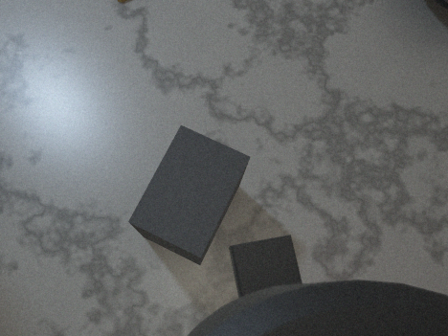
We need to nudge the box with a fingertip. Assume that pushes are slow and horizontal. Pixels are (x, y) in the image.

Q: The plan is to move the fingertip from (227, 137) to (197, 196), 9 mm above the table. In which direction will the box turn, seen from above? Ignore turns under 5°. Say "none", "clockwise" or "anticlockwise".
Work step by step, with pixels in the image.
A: In the image, it goes mostly down.
The center of mass is at (191, 201). Projected to the push's height, it's at (192, 208).
The push's line passes through the center of mass.
Pushing down, through the center of mass, slides it with almost no turn.
Answer: none
